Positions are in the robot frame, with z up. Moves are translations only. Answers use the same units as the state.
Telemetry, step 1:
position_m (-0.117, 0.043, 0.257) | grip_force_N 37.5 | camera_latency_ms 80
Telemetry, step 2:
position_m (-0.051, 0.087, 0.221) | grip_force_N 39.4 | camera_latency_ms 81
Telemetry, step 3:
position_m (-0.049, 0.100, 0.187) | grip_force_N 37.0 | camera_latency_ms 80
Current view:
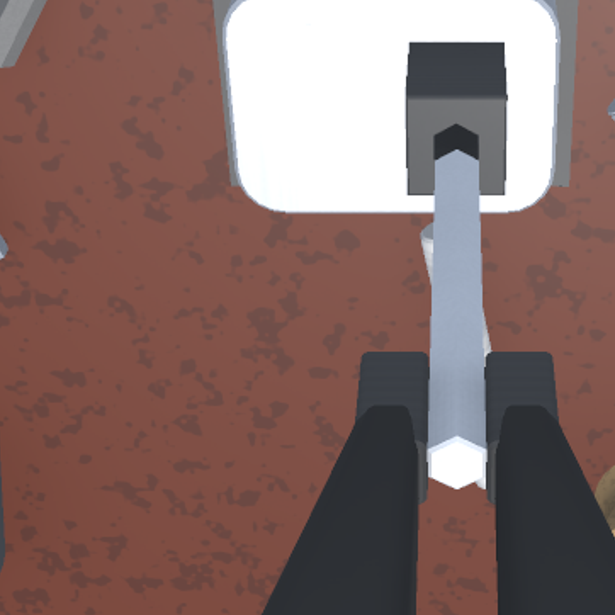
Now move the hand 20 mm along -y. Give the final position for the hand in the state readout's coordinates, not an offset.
(-0.049, 0.080, 0.187)
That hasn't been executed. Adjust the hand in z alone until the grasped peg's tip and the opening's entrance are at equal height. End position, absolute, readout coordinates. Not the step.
(-0.049, 0.100, 0.179)
